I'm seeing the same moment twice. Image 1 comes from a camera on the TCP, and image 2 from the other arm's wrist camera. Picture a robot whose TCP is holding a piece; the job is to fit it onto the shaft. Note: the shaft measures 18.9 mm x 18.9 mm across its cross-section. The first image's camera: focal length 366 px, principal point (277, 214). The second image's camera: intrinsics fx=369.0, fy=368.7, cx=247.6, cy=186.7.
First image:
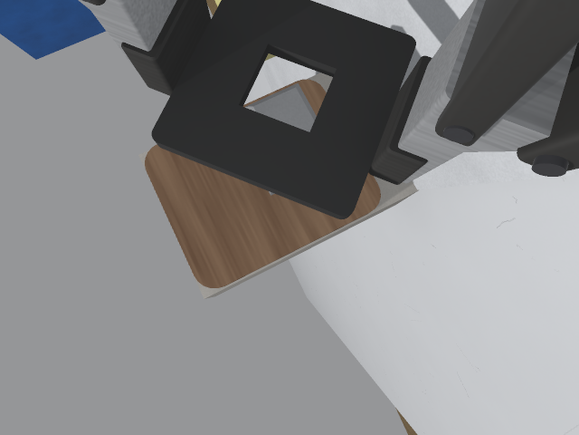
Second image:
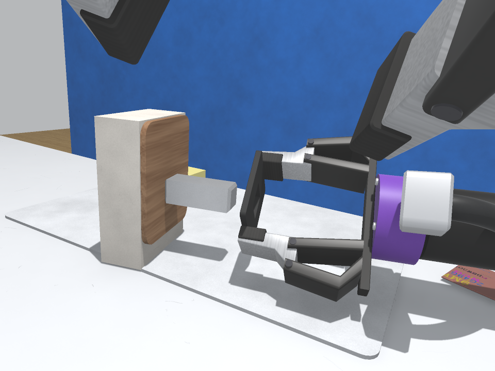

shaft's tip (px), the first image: (285, 116)
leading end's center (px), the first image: (287, 94)
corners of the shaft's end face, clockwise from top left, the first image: (253, 106), (295, 87), (317, 127), (274, 147)
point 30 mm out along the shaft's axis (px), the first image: (291, 57)
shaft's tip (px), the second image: (233, 197)
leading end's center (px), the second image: (251, 200)
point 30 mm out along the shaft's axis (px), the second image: (272, 203)
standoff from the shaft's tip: 13.8 mm
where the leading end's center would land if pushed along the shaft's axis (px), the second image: (233, 197)
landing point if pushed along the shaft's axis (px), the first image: (285, 117)
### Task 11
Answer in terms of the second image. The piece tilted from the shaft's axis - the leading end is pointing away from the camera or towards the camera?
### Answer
towards
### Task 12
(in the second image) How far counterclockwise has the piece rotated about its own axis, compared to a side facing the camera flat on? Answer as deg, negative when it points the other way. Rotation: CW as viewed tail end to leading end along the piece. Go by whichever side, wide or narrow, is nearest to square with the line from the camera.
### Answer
-30
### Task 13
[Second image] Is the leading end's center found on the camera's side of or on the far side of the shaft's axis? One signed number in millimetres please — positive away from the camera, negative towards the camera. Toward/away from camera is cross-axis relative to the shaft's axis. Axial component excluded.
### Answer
-0.3
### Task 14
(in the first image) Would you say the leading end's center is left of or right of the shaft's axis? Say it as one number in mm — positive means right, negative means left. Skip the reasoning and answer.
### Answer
0.0
